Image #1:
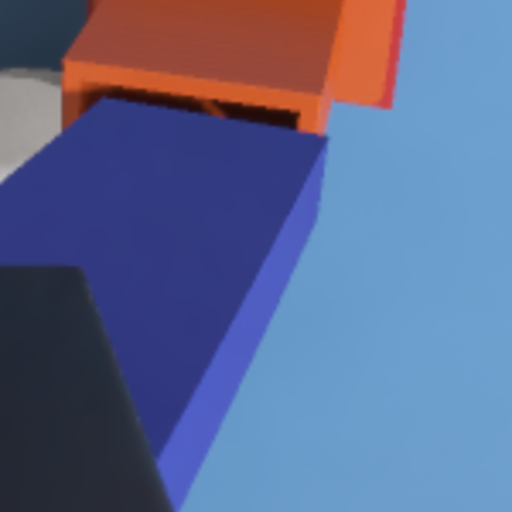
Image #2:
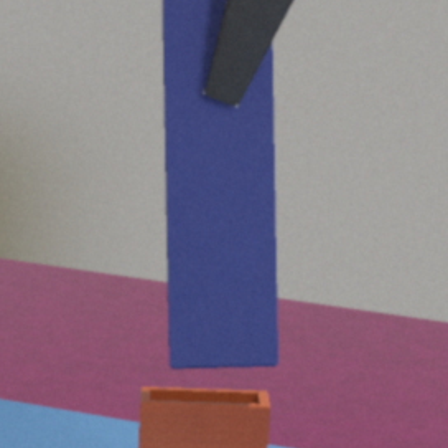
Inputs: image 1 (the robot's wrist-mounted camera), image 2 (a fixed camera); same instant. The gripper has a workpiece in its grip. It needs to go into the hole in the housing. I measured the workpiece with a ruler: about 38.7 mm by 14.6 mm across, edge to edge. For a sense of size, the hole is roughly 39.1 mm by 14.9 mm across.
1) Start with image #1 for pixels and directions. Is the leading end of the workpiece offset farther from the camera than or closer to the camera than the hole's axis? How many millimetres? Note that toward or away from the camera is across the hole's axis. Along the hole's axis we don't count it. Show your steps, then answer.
Image #1: tip at [211, 156], hole at [186, 133]
Image #2: tip at [223, 367], hole at [204, 396]
Let g be the gap along the axis, d the offset away from image #1's camera, and s the offset to the right in image #1
s ≈ 5.5 mm
In image #1 it looks 1.8 mm out along the axis: 0.49 g + 0.87 d - 0.02 s = 1.8
In image #2 it looks 10.8 mm out along the axis: 0.96 g - 0.26 d - 0.06 s = 10.8
Solving: g = 10.6 mm, d = -3.8 mm
Answer: 3.8 mm closer
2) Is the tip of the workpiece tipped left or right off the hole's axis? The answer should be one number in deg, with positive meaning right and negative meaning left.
6
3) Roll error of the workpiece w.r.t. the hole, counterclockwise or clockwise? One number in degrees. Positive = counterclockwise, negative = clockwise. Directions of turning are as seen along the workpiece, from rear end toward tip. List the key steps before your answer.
Across its tip, its midline runs from [108, 138] to [317, 174]
Matched to the hole, that would run from [108, 138] to [317, 174]
So it's rolled about 0°
Answer: 0
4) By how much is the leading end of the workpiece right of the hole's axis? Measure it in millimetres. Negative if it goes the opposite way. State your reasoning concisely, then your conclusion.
Tip at [211, 156], hole at [186, 133]
Gap along the axis ≈ 10.5 mm
Pushed straight in, it lands at [221, 128]
Its miss has a component of 31.1 px right
Scale that way ≈ 5.7 px/mm
Offset = 31.1 / 5.7 = 5.5 mm
Answer: 5.5
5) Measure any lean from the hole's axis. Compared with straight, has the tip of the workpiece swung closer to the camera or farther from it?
farther
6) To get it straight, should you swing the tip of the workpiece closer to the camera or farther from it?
closer
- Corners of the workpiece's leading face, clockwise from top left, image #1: [111, 104], [322, 139], [312, 209], [105, 171]
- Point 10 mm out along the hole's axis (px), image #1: [175, 159]
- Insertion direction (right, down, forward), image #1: [0.30, -0.46, 0.83]
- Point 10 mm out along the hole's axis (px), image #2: [205, 369]
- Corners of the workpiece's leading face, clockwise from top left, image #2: [172, 367], [272, 364], [275, 366], [172, 369]
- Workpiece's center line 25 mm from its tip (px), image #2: [222, 297]
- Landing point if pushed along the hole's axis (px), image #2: [221, 395]
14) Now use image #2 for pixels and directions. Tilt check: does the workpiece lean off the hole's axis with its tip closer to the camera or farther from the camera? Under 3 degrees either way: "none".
Closer
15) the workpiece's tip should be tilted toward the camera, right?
no
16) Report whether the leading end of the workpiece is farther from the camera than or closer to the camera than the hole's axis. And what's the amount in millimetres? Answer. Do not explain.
2.3 mm farther
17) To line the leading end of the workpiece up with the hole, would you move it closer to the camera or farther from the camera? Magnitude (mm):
2.3 mm closer
